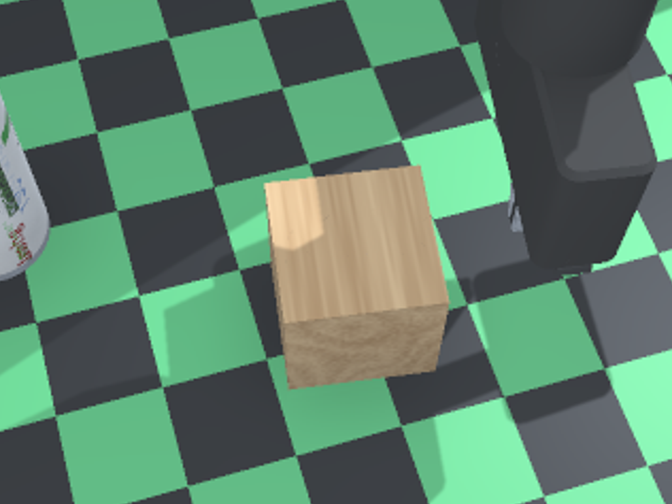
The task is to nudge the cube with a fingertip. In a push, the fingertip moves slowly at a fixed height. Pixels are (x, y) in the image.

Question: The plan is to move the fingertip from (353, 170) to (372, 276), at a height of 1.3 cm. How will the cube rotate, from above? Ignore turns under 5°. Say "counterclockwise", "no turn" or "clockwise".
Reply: clockwise

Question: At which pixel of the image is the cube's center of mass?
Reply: (352, 280)

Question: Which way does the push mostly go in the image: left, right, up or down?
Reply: down
